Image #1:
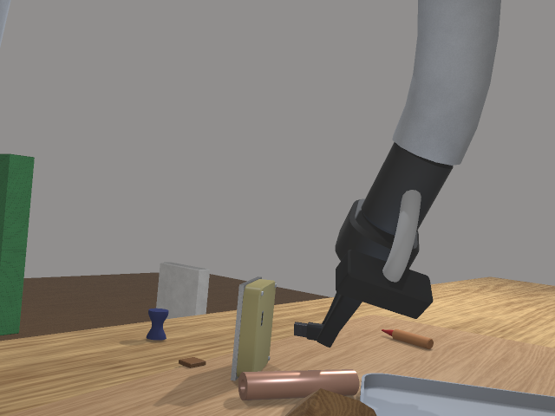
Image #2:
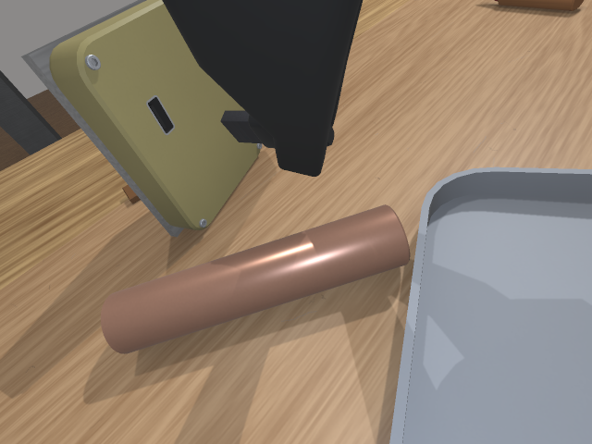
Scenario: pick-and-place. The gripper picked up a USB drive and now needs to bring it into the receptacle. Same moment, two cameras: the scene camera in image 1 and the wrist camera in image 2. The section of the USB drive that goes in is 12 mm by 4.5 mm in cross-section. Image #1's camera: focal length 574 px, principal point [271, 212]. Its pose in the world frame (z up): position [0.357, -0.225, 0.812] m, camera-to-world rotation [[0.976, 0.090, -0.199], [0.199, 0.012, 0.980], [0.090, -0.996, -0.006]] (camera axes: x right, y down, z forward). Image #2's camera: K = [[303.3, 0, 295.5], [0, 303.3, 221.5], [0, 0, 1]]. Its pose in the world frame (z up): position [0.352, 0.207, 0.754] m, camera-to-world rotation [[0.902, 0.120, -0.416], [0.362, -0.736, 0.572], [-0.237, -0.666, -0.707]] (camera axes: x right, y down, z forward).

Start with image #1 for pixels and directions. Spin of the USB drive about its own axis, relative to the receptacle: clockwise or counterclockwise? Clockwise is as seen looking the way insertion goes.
Counterclockwise

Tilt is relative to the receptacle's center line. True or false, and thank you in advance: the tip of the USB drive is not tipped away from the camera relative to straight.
False

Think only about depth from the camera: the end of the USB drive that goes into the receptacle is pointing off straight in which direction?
Away from the camera

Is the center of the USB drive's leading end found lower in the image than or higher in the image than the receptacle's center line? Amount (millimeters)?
Lower, 5.1 mm

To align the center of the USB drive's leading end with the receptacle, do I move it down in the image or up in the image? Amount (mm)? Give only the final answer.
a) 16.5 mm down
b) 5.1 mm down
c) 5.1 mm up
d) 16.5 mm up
c

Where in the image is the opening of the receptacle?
[262, 318]

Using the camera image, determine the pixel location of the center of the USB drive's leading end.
[294, 328]

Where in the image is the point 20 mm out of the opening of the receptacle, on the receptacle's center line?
[283, 321]

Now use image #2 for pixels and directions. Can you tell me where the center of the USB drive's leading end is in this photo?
[231, 127]

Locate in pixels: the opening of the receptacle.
[161, 115]

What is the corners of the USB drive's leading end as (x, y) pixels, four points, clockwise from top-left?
[224, 110], [242, 132], [238, 142], [219, 121]

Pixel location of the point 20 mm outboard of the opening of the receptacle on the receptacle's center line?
[202, 114]

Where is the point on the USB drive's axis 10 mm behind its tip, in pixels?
[255, 127]

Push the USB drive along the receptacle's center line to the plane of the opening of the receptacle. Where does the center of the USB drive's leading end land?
[168, 127]

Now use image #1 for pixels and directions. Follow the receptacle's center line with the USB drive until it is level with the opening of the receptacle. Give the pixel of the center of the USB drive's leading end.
[261, 324]
